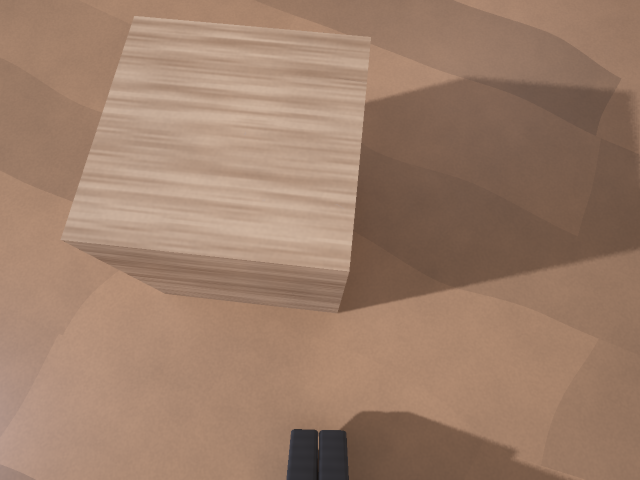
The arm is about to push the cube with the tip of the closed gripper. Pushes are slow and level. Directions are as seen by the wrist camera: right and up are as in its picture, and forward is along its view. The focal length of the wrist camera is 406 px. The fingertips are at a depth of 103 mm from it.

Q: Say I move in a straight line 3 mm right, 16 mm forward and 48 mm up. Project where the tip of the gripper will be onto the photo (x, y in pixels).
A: (329, 258)

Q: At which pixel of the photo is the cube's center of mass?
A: (251, 186)

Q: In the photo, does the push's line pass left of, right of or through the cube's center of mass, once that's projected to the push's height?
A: Right of it

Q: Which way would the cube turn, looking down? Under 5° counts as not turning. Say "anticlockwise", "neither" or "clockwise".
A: anticlockwise
